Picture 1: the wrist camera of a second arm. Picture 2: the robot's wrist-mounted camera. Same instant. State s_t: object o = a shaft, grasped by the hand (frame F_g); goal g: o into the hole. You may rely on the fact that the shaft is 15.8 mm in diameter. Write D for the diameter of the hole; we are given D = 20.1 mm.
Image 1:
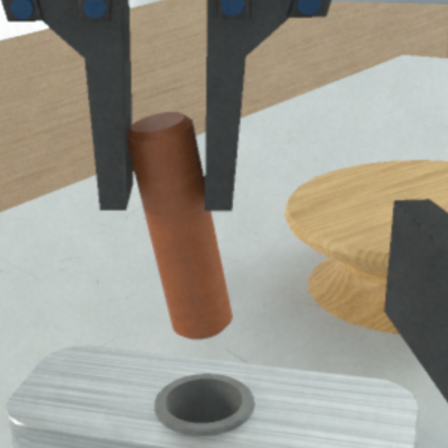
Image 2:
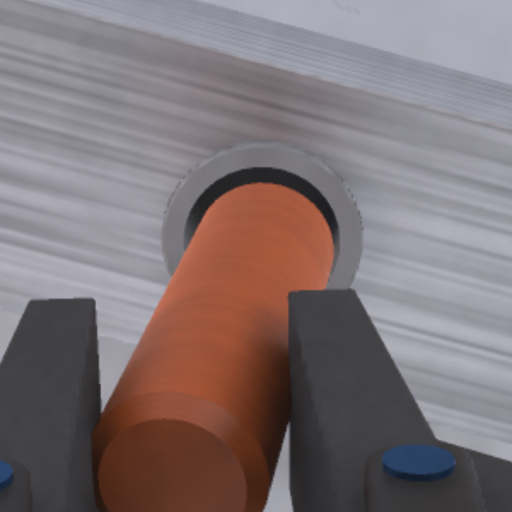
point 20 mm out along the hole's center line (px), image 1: [198, 333]
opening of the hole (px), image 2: [261, 243]
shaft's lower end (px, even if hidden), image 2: [266, 243]
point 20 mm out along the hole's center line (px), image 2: [257, 296]
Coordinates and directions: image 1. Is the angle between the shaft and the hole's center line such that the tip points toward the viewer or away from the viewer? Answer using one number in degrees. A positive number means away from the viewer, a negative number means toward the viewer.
2
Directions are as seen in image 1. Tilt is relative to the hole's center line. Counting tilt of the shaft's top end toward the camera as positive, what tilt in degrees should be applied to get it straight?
-2°
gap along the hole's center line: 19 mm
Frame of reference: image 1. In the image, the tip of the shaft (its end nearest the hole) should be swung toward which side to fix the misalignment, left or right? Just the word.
left
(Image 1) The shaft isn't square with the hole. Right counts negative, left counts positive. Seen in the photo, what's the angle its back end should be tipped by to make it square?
-7°
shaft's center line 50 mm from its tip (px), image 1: [162, 145]
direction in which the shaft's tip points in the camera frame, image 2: [0.20, -0.44, 0.88]
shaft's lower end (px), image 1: [203, 325]
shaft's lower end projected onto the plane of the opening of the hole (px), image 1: [208, 386]
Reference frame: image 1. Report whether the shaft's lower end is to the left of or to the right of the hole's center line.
right
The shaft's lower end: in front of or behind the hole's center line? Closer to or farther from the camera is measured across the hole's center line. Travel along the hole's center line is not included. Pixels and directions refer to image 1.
behind
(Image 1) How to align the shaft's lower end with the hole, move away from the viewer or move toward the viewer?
toward
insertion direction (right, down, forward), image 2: [0.08, -0.39, 0.92]
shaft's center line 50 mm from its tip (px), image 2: [185, 451]
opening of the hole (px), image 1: [203, 400]
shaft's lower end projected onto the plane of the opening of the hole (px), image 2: [269, 197]
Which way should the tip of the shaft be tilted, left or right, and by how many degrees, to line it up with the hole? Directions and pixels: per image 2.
Left, 7 degrees
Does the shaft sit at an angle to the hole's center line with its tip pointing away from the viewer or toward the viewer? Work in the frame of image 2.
toward
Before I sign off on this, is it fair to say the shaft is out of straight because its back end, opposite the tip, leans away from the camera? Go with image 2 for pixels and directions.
Yes
